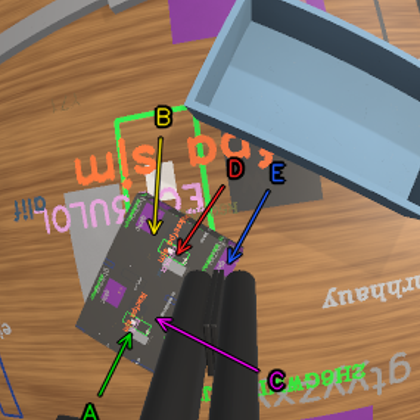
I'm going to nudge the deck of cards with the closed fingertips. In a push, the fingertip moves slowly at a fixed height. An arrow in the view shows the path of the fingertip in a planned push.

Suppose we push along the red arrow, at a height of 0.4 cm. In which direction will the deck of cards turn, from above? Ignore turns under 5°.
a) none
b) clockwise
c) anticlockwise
a
